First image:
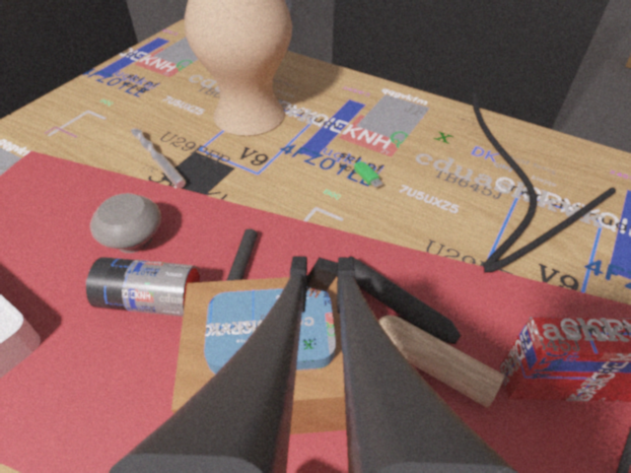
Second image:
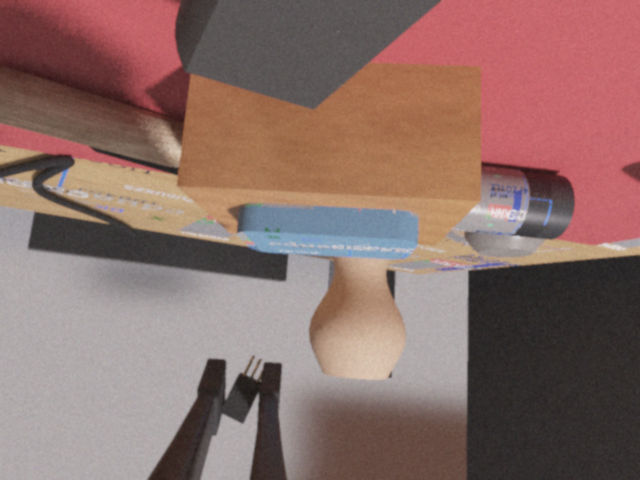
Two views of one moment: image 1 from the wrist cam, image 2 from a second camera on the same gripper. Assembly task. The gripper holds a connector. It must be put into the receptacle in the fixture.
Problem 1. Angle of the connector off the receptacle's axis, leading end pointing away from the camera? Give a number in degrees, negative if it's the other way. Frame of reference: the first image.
0
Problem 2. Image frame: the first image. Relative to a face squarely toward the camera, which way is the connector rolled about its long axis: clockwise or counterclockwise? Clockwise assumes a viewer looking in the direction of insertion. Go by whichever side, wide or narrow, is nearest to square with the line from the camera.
counterclockwise
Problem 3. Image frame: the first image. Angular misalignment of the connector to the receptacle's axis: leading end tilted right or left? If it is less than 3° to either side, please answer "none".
left
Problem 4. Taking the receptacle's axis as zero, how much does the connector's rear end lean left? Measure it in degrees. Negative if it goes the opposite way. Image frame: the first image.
-22
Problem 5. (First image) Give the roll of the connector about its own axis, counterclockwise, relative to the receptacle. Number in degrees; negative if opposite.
-6
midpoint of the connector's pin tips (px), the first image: x=310, y=293
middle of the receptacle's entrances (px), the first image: x=310, y=341
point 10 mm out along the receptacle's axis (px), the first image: x=310, y=331
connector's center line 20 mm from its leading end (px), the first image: x=328, y=265
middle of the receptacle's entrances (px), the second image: x=271, y=237
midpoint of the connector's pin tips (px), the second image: x=260, y=359
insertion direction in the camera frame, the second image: [0.07, -0.98, 0.19]
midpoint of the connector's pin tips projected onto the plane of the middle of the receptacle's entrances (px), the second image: x=271, y=237
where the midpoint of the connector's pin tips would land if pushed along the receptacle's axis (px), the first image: x=310, y=342
